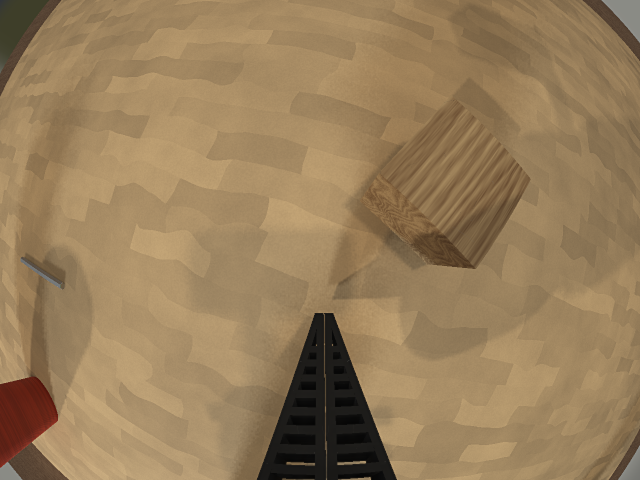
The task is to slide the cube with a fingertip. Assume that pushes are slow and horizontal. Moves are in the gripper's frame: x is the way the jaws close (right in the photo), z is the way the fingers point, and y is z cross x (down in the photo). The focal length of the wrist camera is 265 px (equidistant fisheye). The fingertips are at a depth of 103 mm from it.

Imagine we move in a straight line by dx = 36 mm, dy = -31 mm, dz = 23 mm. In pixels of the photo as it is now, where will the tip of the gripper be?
(409, 219)

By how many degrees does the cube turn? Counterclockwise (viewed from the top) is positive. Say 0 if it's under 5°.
0
